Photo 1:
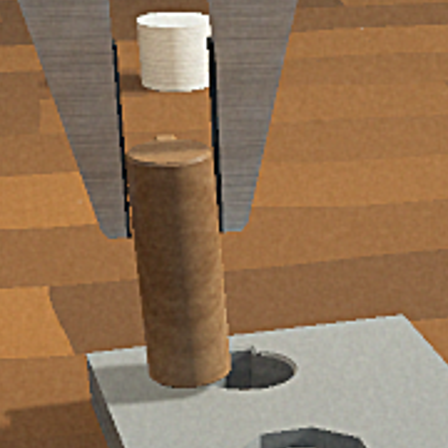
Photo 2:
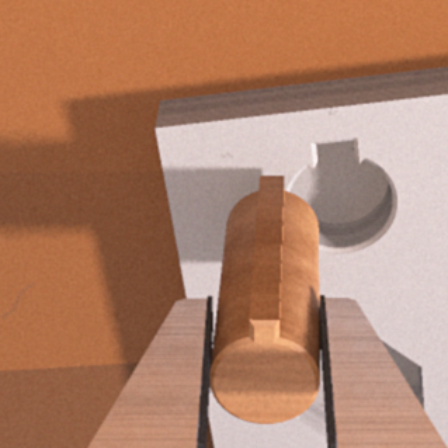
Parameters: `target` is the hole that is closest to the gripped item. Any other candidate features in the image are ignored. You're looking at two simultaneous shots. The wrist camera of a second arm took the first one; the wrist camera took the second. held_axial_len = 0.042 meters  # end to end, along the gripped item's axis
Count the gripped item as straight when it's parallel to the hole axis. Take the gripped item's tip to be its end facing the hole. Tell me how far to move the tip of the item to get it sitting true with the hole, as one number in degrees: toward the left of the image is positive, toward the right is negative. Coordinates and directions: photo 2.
2°

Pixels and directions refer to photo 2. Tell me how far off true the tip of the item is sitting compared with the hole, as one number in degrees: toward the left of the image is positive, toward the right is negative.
-2°

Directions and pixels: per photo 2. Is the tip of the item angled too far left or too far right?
Too far right

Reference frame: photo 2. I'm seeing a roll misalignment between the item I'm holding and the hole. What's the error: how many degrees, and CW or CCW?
7° CW

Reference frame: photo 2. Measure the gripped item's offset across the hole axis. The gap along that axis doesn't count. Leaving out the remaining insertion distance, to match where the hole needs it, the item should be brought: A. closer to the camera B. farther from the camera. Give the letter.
A

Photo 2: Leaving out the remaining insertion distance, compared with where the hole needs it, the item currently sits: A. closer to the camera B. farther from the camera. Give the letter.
B

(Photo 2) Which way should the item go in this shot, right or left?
It should go right.

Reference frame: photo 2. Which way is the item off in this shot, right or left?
It's off to the left.
